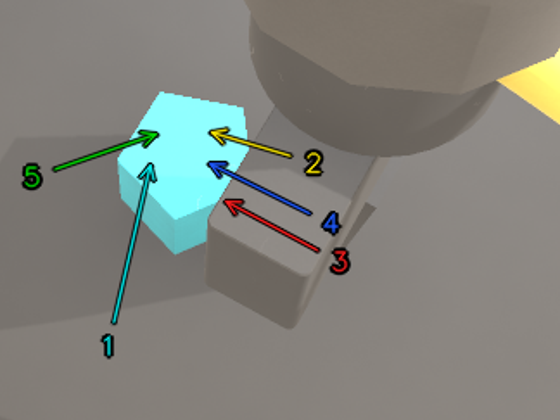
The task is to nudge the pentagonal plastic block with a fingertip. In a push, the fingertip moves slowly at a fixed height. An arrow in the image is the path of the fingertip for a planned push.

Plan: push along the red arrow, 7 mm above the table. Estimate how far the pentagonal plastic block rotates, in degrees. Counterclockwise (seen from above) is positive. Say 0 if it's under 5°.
0
